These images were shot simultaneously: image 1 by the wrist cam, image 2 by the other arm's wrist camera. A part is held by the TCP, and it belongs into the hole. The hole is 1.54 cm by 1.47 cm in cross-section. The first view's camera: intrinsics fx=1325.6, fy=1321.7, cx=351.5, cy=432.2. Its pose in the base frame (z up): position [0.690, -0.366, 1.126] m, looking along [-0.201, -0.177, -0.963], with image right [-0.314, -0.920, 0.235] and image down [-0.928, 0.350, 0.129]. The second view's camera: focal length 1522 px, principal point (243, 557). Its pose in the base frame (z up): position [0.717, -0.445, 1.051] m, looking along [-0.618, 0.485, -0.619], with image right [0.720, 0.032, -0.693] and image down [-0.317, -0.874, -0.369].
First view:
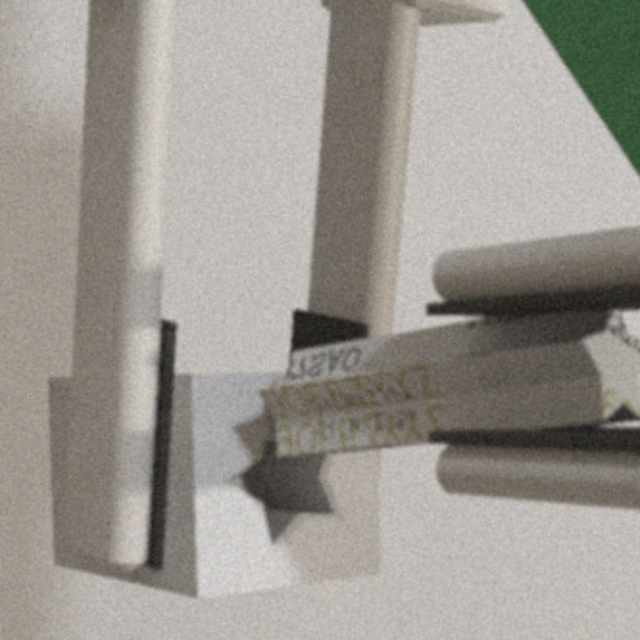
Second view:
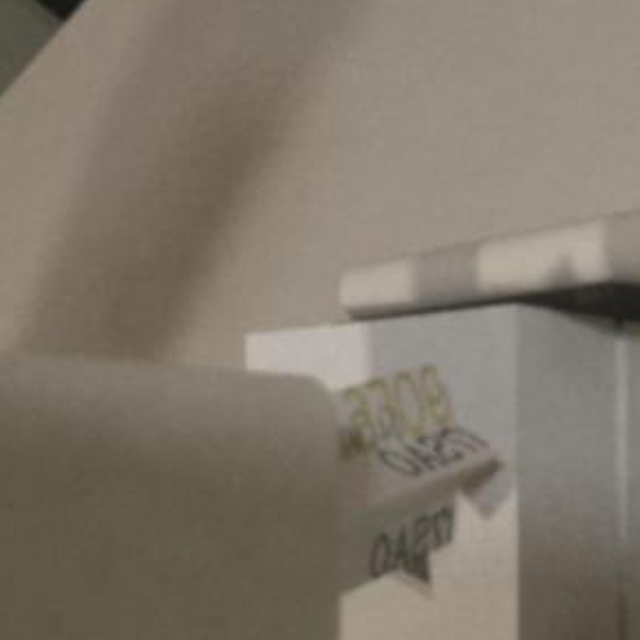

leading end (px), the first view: (297, 409)
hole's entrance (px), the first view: (291, 478)
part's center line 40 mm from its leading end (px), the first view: (611, 365)
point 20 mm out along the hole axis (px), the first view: (400, 488)
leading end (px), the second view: (416, 454)
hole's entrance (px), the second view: (372, 496)
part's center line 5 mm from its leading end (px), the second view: (378, 468)
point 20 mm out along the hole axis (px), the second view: (181, 499)
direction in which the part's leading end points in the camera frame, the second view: [0.59, -0.24, 0.77]
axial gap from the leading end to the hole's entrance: 5.7 mm
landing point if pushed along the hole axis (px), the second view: (464, 455)
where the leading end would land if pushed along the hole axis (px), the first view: (269, 409)

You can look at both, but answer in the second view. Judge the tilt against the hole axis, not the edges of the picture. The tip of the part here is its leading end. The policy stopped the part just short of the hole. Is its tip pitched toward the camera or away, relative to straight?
Its tip is pitched away from the camera.

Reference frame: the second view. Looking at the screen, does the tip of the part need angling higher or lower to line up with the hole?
Lower

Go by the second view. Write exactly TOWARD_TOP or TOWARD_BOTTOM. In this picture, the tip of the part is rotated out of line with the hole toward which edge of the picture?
TOWARD_TOP

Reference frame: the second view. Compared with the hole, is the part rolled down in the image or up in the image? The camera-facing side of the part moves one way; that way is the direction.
down

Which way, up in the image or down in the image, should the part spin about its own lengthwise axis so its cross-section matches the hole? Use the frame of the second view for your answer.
up

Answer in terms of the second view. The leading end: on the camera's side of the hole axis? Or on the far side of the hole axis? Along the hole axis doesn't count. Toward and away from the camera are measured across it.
camera's side

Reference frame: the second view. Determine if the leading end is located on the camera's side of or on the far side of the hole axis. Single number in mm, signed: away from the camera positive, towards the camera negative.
-8.2

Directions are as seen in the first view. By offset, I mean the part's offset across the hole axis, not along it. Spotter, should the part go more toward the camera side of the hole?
No

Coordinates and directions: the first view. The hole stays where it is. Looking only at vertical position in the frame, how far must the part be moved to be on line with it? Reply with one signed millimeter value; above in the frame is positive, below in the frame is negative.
-8.0 mm

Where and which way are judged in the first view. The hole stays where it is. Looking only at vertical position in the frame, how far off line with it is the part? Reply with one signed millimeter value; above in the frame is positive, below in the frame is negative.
+8.0 mm
